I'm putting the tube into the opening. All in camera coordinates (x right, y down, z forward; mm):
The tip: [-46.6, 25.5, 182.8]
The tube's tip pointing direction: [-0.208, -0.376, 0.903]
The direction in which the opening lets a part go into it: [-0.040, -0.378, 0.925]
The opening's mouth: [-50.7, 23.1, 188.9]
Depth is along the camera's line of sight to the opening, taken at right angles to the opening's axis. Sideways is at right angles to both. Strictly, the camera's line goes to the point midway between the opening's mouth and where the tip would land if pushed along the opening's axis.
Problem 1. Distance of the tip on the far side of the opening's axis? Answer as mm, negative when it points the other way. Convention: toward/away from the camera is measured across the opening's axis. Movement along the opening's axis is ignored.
-1.6
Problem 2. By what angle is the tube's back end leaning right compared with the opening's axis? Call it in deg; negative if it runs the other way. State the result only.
9
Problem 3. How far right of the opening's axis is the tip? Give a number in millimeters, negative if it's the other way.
3.5
